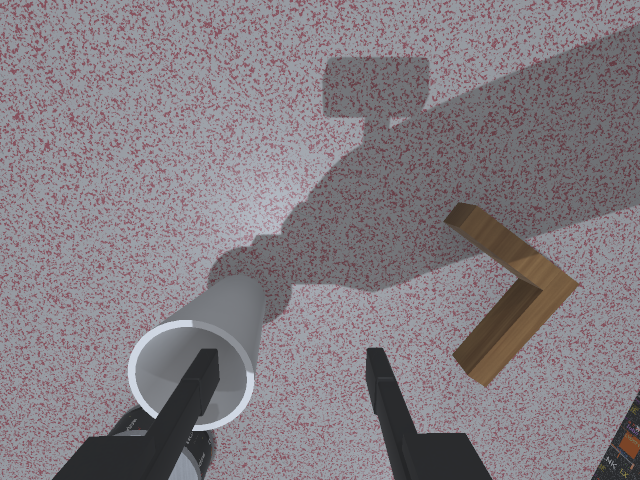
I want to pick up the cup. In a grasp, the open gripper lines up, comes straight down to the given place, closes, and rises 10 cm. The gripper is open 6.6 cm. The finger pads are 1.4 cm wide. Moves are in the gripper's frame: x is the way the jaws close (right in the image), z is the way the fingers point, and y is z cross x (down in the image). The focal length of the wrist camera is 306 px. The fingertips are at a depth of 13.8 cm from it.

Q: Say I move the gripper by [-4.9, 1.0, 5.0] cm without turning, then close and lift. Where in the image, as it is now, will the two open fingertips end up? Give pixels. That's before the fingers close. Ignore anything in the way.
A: [165, 330] and [273, 330]

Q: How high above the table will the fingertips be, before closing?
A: 5.1 cm

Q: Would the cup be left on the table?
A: No

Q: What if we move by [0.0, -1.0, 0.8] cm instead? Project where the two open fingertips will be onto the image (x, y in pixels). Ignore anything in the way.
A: [223, 335] and [363, 335]

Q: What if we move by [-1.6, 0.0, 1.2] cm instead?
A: [194, 349] and [329, 348]

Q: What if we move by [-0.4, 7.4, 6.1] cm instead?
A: [247, 407] and [342, 406]

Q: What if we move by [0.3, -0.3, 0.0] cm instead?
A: [224, 358] and [372, 357]

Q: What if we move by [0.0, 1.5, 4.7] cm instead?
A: [244, 340] and [352, 340]

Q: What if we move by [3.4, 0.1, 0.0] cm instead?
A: [296, 366] and [441, 366]

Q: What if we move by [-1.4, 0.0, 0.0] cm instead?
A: [187, 364] and [334, 364]
